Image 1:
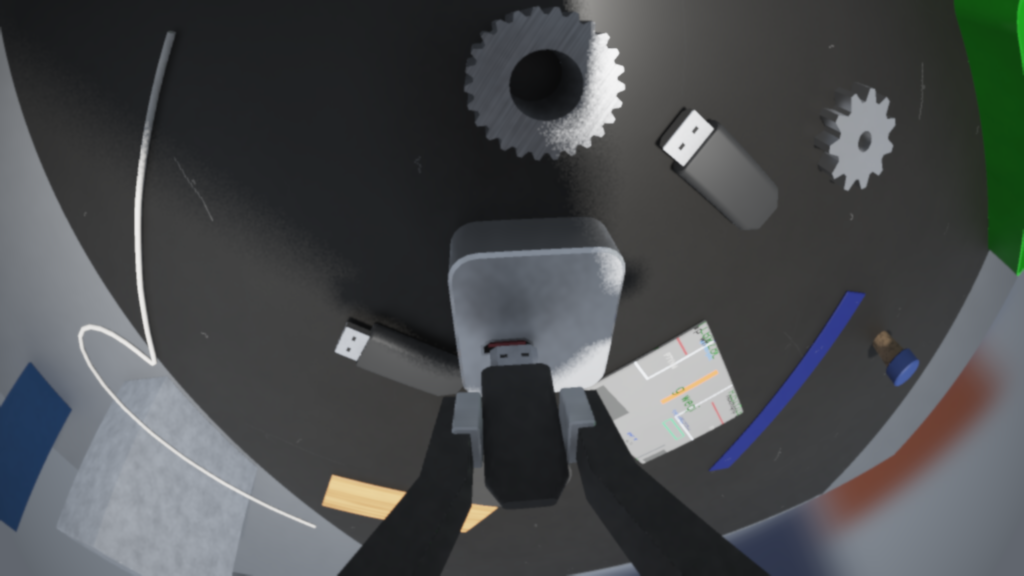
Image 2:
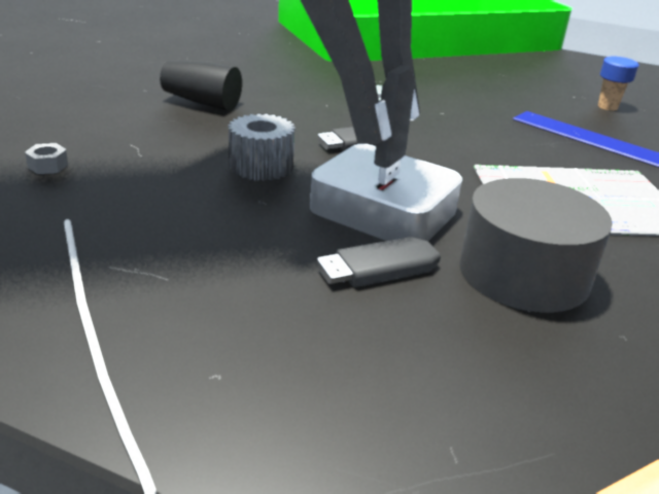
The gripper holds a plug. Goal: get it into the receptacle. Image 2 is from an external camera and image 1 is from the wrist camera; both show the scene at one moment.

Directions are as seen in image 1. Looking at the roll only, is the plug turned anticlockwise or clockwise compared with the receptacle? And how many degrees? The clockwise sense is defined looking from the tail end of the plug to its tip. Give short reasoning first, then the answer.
Across its tip, its midline runs from (489, 351) to (536, 348)
Matched to the receptacle, that would run from (489, 351) to (536, 348)
So it's rolled about 0°
Final answer: 0°

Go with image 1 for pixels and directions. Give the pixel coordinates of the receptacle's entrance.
(507, 346)

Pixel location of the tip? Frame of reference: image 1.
(513, 350)

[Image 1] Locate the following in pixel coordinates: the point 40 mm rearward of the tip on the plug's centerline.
(526, 470)

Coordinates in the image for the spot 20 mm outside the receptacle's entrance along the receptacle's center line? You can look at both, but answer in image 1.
(513, 399)

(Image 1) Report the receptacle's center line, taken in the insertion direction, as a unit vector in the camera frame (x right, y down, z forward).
[-0.09, -0.60, 0.79]

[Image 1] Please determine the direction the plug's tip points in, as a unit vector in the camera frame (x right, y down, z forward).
[-0.07, -0.60, 0.79]

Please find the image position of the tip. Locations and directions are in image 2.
(387, 178)

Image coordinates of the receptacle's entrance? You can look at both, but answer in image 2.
(385, 183)

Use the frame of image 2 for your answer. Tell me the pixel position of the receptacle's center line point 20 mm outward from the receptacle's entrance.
(390, 141)

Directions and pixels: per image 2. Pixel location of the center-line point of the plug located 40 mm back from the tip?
(397, 90)

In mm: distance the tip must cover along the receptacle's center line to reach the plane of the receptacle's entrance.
2.0 mm

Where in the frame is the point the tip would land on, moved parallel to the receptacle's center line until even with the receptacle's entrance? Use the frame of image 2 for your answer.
(387, 182)

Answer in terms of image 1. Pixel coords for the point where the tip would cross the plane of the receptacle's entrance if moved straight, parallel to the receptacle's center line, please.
(512, 345)
